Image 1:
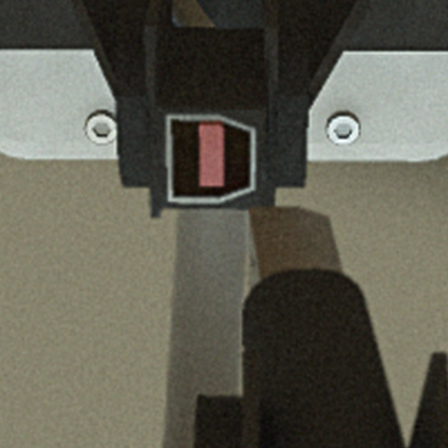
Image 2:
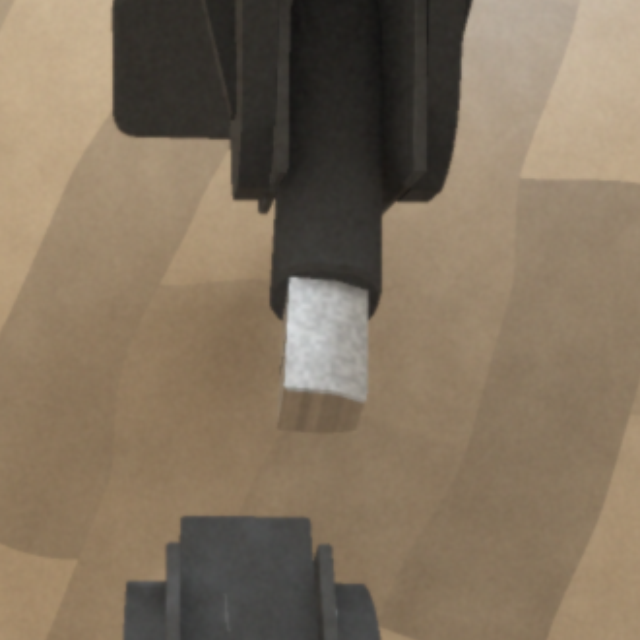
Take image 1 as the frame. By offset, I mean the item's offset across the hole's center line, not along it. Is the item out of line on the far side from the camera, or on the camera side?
On the far side from the camera, 3 mm.
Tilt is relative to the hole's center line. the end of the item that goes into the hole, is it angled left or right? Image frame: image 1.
left
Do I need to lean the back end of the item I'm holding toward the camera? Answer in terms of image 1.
Yes.
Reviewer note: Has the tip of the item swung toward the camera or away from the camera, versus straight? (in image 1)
The tip has swung 5° toward the camera.
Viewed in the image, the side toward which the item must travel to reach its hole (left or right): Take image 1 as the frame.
Left
